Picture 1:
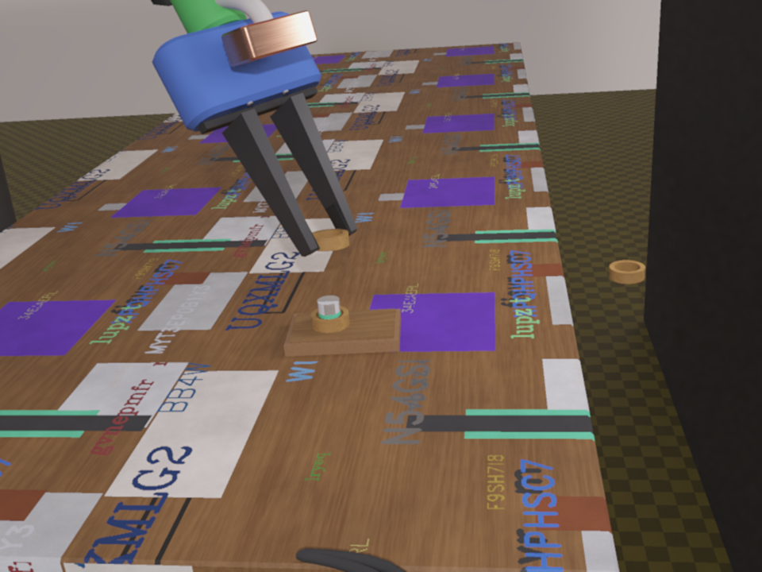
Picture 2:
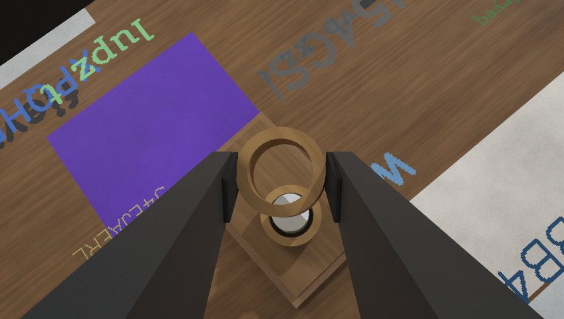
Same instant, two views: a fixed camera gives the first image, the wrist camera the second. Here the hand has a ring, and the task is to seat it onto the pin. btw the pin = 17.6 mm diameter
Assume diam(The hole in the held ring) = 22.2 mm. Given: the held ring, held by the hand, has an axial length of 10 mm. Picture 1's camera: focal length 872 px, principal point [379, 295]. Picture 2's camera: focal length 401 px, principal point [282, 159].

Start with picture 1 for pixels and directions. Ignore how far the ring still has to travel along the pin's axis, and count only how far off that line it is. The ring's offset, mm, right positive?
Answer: 5.5 mm
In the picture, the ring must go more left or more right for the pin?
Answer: More left
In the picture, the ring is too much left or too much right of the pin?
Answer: Too much right
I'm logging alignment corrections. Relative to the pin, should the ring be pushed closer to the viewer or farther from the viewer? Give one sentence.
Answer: It should be pushed farther from the viewer.
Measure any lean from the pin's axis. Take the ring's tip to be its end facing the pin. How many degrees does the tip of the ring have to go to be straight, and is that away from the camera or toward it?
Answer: 7°, away from the camera
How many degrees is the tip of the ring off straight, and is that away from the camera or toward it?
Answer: 7°, toward the camera
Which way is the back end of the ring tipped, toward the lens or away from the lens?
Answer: Away from the lens
